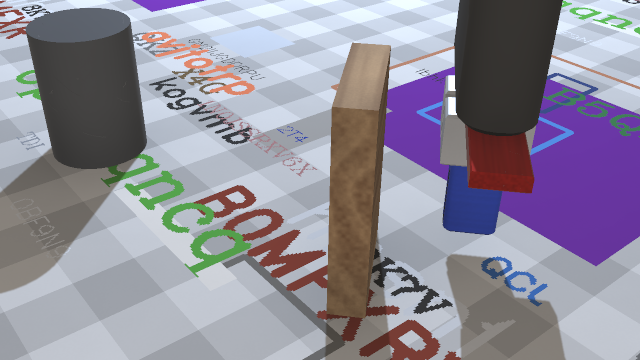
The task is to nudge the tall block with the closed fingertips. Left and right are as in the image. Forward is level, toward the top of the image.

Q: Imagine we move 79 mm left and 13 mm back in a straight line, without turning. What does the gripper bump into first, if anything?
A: The tall block
